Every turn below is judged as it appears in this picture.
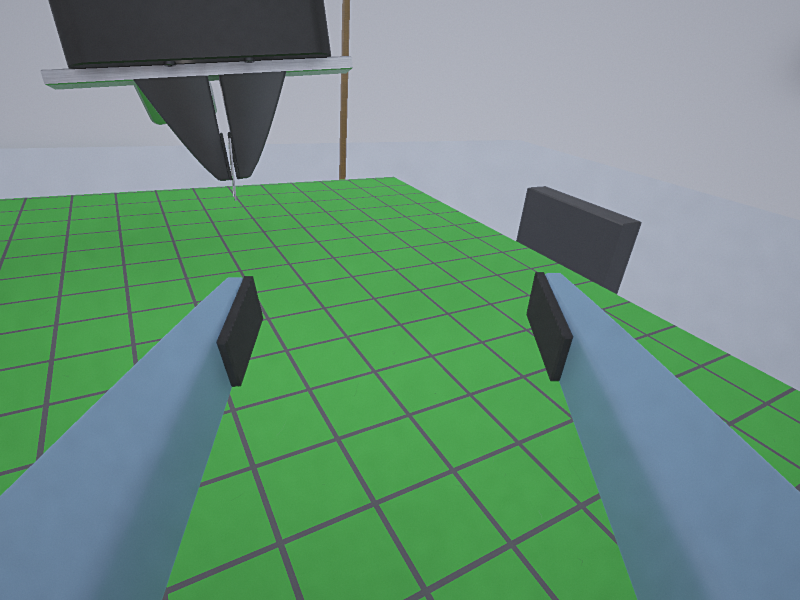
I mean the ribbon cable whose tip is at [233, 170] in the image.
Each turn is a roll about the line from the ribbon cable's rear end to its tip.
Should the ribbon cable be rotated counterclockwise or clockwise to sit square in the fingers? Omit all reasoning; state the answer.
Counterclockwise
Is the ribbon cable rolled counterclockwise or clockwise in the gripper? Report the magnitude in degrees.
6 degrees clockwise
